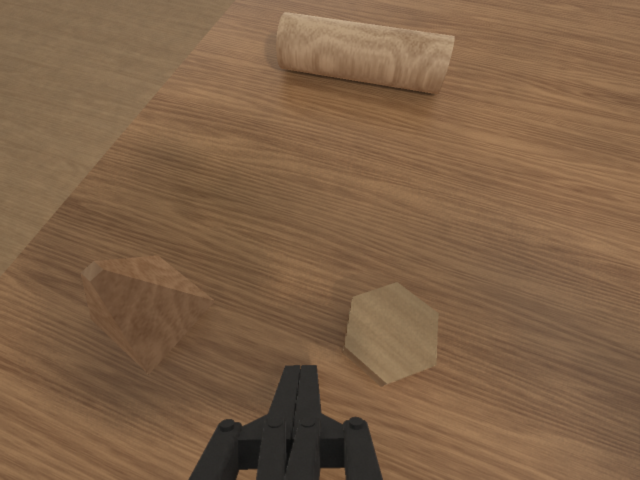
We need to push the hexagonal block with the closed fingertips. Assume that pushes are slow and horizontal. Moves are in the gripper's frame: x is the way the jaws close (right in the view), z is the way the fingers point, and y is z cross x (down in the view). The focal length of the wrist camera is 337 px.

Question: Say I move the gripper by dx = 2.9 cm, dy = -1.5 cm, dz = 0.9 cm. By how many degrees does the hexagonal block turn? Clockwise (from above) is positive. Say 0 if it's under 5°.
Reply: 13

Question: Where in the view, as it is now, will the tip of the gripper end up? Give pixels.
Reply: [361, 335]

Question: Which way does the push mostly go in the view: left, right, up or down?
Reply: right

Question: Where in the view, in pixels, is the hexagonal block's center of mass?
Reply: [389, 333]

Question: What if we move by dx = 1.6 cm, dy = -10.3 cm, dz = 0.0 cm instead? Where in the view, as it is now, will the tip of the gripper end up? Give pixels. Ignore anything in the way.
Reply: [333, 146]

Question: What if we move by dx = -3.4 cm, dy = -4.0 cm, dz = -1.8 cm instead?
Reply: [211, 298]
